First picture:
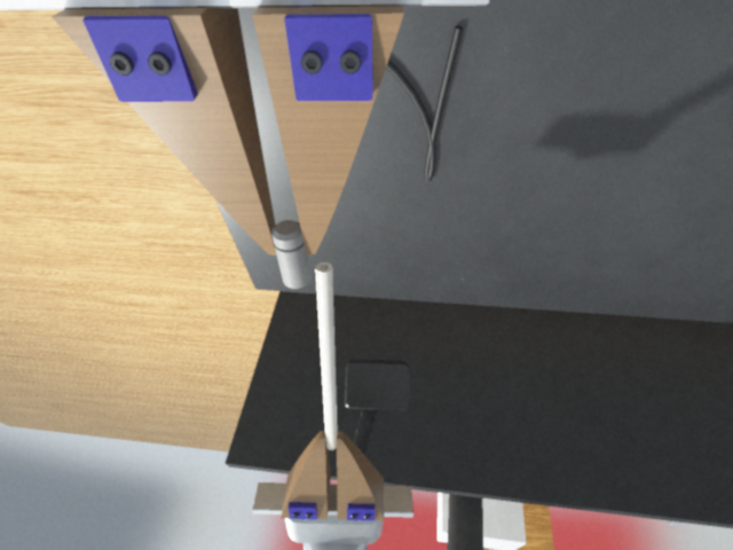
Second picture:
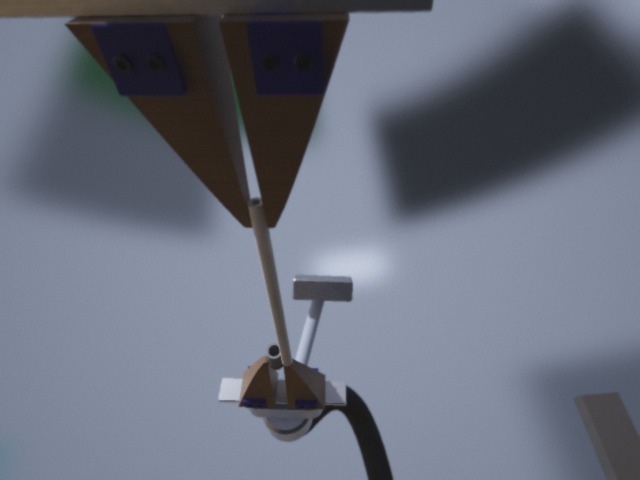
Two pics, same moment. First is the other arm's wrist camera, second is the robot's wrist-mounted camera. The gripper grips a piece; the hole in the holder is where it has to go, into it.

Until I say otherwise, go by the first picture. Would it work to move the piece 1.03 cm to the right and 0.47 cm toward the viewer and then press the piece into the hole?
No. That move goes the wrong way. Tilt the piece's tail end 4° to the right and 7° away from the viewer, pivoting on its leading end. Move the piece 1.03 cm to the left and 0.47 cm toward the viewer. Then guide it straight in.
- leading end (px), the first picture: x=324, y=267
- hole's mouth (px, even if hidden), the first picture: x=297, y=278
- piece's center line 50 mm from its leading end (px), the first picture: x=327, y=354
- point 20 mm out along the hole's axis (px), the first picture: x=304, y=312
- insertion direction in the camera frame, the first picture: [-0.01, -0.70, -0.72]
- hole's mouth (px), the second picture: x=274, y=350
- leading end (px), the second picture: x=287, y=361
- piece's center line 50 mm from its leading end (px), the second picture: x=278, y=316
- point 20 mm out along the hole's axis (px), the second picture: x=271, y=338
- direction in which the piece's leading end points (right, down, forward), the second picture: [0.02, 0.71, 0.71]
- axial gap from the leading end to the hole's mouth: 0.15 cm
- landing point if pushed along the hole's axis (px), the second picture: x=287, y=362
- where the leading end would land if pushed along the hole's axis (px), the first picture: x=323, y=264
